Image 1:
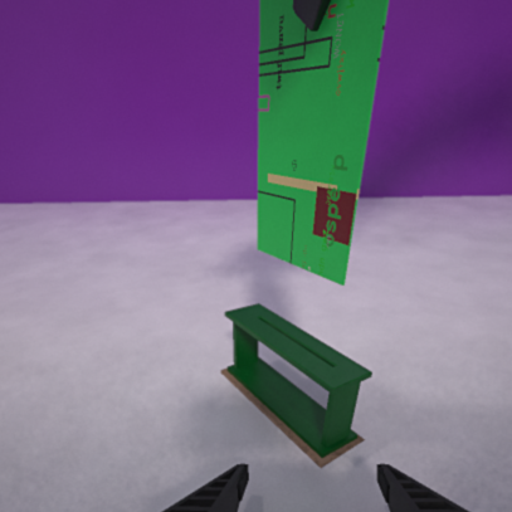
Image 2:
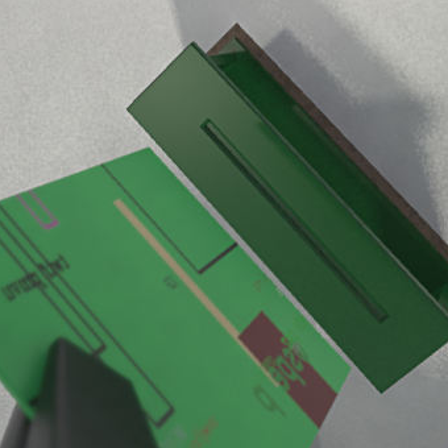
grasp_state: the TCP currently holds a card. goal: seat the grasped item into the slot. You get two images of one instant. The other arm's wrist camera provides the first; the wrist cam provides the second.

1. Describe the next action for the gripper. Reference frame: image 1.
Move the card 0.001 m to the right and 0.001 m further from the camera. Then slide it straight in.
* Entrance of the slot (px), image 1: (292, 338)
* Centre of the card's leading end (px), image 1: (295, 265)
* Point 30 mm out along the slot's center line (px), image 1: (297, 274)
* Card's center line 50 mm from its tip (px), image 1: (306, 112)
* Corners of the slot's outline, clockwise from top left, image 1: (258, 317), (261, 317), (334, 364), (331, 365)
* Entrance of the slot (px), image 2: (292, 218)
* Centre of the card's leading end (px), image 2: (245, 255)
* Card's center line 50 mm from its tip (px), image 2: (153, 333)
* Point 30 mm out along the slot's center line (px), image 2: (256, 248)
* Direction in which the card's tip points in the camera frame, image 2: [0.40, -0.09, 0.91]
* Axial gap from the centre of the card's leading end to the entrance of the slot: 0.034 m
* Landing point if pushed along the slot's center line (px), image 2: (286, 220)
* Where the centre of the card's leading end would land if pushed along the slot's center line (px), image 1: (290, 339)
